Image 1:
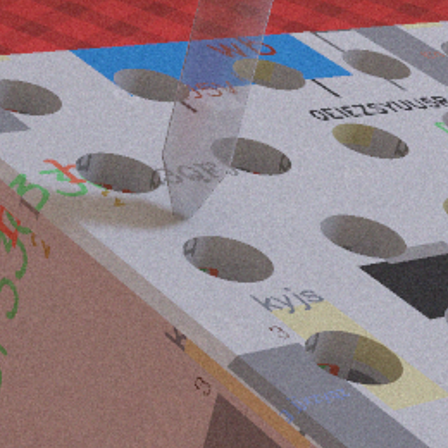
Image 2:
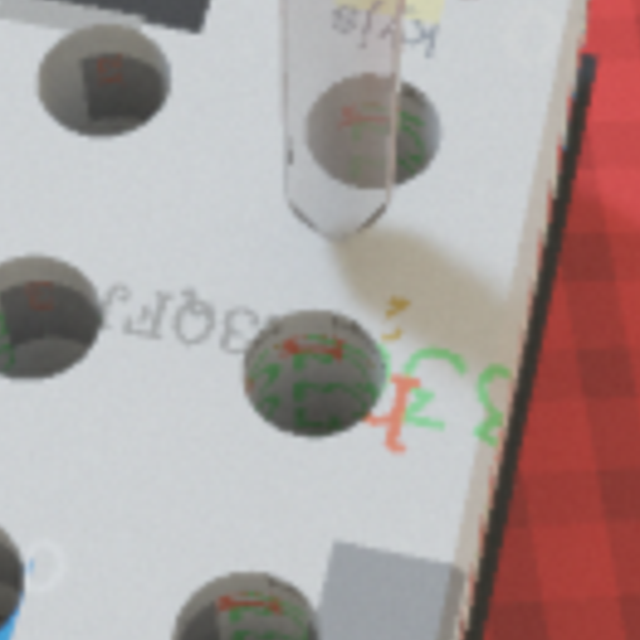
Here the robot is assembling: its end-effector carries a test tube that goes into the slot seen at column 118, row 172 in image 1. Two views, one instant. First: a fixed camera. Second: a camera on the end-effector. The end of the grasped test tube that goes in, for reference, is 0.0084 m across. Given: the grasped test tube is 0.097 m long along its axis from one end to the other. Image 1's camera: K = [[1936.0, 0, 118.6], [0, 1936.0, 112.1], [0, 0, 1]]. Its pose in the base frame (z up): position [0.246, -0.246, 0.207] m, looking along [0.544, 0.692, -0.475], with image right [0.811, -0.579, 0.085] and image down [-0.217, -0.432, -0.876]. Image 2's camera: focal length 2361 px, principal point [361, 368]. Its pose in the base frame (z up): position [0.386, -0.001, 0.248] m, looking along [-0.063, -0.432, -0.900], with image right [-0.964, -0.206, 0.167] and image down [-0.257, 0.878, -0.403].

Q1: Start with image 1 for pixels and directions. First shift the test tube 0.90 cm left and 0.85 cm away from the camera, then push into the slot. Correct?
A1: Yes. It's already straight, so go ahead.
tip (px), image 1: [181, 216]
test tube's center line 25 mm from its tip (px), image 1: [228, 30]
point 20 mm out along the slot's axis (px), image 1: [152, 28]
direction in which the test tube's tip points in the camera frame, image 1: [-0.21, 0.90, 0.39]
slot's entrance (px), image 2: [313, 372]
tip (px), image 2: [337, 234]
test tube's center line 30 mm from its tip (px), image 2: [341, 20]
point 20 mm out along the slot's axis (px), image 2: [313, 248]
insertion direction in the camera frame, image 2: [-0.02, 0.44, 0.90]
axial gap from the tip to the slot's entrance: 0.02 cm
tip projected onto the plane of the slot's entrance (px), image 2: [337, 235]
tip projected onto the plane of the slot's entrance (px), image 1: [181, 217]

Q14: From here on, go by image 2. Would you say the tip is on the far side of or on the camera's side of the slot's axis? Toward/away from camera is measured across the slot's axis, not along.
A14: far side

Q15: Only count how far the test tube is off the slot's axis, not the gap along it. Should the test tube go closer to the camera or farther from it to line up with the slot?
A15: Closer
